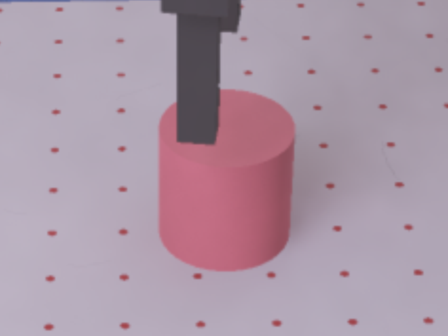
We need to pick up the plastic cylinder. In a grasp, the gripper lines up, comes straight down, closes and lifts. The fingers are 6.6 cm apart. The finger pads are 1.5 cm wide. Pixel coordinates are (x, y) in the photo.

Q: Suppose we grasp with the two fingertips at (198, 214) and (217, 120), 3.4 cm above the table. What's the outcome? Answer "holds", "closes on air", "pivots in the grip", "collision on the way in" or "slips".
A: holds
